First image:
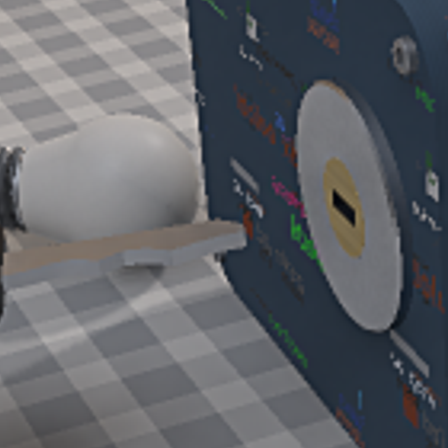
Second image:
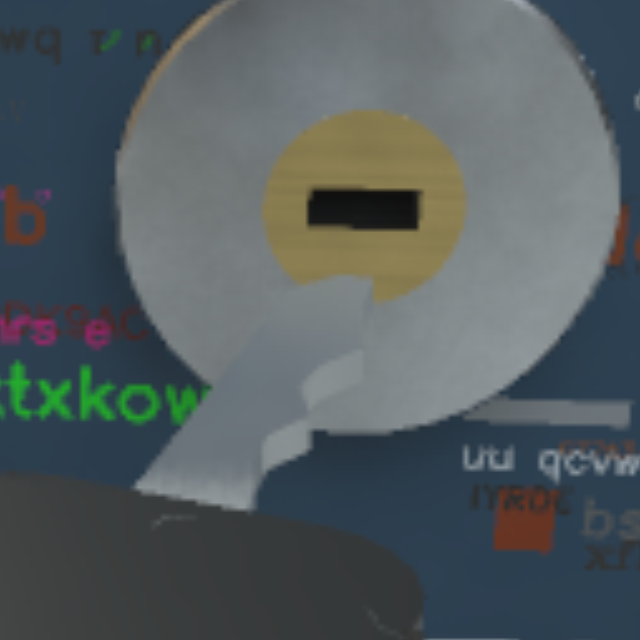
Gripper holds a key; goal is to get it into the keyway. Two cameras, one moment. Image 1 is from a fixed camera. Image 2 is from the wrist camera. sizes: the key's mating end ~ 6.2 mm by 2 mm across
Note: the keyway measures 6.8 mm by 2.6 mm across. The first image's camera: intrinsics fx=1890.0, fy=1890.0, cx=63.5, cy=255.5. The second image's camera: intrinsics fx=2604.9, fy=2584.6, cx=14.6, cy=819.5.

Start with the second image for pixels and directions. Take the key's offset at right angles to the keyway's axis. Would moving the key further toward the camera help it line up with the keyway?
Yes
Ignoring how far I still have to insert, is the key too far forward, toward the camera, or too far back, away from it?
It's too far back.
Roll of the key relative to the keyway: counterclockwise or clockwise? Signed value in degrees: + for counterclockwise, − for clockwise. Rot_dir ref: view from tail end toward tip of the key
0
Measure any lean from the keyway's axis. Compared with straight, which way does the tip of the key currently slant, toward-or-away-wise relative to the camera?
Toward the camera
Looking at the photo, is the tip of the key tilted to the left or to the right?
To the right.
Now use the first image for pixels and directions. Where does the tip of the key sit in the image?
(245, 235)
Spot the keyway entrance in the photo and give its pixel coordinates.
(344, 207)
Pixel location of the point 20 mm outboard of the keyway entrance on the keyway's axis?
(183, 246)
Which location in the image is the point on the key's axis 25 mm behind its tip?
(36, 267)
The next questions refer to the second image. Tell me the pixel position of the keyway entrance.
(364, 208)
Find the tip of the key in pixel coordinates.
(357, 293)
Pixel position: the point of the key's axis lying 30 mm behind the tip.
(178, 537)
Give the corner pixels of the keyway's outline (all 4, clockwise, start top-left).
(309, 186), (422, 190), (418, 231), (306, 227)
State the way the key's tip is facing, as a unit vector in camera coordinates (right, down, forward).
[0.38, -0.55, 0.74]
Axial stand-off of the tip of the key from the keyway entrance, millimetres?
12.3 mm
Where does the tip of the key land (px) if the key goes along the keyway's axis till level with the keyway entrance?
(353, 220)
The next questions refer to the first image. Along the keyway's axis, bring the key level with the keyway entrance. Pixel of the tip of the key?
(342, 211)
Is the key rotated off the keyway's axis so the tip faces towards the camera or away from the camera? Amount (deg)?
Towards, 17°
